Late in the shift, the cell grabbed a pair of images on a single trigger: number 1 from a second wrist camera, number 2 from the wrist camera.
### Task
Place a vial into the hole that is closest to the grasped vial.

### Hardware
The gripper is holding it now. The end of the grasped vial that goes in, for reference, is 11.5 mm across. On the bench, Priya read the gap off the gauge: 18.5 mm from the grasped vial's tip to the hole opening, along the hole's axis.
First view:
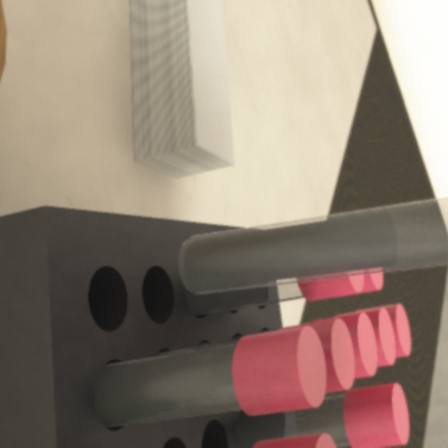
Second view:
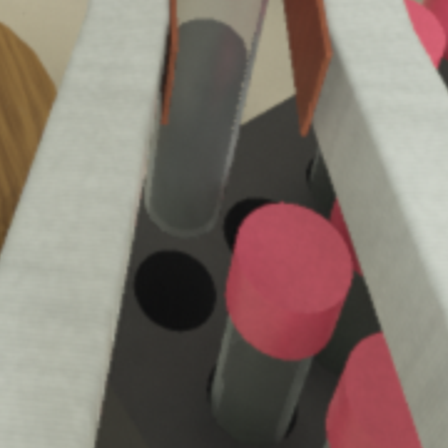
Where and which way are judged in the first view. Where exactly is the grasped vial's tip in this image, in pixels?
[192, 265]
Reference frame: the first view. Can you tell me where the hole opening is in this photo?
[108, 298]
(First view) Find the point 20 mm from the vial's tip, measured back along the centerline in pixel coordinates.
[283, 252]
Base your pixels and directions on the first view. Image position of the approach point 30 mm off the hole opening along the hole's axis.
[241, 273]
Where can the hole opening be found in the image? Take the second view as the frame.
[174, 289]
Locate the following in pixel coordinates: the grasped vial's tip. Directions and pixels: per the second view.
[181, 203]
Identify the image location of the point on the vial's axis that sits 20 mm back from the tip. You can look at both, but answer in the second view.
[193, 136]
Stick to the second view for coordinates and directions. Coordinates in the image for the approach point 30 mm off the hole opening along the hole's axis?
[191, 187]
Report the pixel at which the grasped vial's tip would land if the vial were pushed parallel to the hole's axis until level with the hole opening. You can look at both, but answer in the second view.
[172, 264]
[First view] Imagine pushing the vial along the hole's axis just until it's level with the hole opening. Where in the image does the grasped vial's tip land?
[114, 280]
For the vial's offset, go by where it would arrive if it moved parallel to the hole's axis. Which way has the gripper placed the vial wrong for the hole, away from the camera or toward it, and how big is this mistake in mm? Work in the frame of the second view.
Away from the camera, 3.9 mm.
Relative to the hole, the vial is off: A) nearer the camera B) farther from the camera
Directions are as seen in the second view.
B
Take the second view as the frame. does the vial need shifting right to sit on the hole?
yes
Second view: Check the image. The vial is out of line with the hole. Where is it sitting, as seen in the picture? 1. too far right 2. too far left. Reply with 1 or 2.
2
